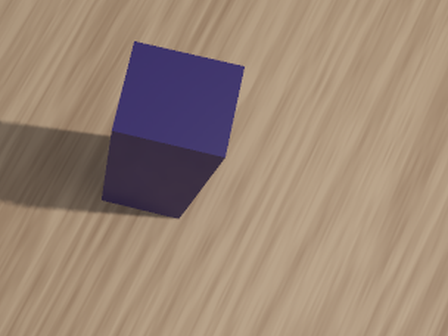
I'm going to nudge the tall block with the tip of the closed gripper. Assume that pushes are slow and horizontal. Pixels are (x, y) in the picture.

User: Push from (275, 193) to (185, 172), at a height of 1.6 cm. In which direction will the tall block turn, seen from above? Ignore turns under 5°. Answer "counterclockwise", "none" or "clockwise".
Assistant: none
